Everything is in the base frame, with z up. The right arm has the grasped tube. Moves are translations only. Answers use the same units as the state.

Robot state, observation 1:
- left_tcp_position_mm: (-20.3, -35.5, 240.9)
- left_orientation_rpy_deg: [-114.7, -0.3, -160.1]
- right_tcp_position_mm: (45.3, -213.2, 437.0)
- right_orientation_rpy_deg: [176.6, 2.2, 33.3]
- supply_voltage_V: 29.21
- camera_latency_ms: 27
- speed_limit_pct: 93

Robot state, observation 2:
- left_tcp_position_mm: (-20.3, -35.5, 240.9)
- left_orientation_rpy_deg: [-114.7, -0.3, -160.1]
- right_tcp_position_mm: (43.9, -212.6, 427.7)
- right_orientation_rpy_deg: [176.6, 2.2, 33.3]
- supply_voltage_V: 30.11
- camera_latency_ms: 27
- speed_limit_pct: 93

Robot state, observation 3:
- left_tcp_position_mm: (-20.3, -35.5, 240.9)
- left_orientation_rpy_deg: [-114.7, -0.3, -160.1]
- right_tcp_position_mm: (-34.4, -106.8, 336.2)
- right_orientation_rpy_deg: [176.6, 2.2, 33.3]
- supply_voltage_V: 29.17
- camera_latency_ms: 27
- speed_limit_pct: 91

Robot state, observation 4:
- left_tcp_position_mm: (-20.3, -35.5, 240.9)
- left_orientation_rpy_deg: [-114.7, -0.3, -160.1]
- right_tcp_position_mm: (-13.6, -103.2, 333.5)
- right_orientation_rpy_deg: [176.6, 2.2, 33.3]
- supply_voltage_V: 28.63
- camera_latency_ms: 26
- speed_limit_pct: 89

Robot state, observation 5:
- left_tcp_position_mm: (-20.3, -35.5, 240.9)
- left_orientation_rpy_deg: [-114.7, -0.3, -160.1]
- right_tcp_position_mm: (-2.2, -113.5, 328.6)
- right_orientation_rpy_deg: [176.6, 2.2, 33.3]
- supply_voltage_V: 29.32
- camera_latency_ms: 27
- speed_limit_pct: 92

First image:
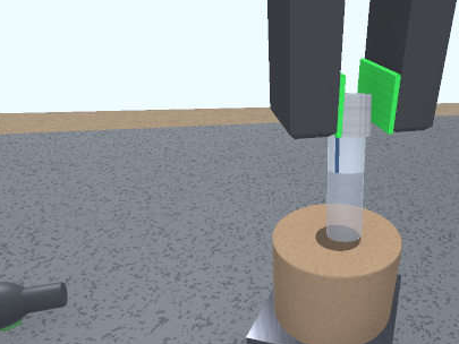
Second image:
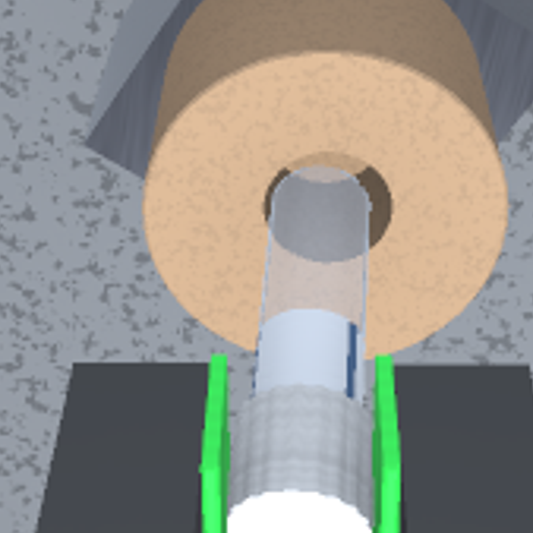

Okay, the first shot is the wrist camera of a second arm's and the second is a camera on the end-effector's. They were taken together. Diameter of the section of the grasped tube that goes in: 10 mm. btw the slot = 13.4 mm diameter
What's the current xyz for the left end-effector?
(-20.3, -35.5, 240.9)

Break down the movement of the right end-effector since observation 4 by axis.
(11.4, -10.3, -4.9)
